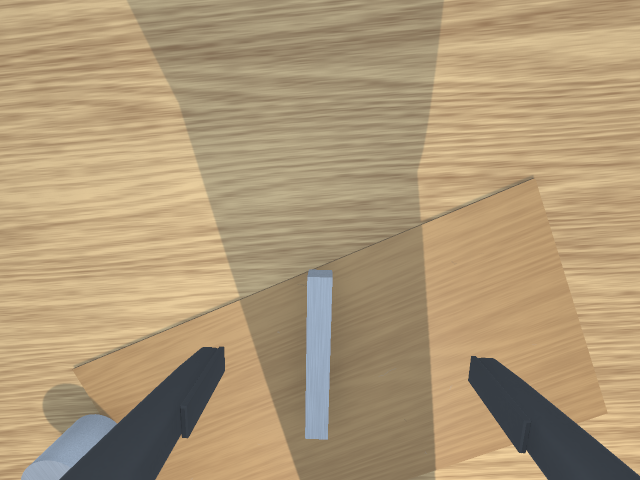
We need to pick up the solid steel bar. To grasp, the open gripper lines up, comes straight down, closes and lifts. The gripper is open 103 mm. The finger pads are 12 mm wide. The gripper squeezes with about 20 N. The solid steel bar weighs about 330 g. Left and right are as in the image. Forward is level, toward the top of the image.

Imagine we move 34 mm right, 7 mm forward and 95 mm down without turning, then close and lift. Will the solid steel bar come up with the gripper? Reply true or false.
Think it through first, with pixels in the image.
Open fingertips: (314, 276) and (458, 281)
Their height above the table: 10 mm
Way in: a finger hits the solid steel bar at (310, 287).
Answer: false

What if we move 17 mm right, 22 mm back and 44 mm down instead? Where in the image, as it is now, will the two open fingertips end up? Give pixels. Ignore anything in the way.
(281, 350) and (460, 357)

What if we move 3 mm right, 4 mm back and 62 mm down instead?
(262, 308) and (428, 313)
